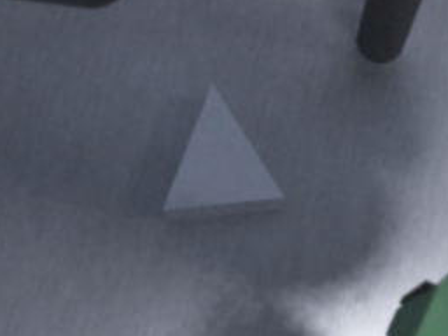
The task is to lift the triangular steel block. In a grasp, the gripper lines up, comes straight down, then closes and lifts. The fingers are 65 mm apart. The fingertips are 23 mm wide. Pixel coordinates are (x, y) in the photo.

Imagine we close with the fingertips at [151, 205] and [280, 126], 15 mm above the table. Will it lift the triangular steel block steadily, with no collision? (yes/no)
yes
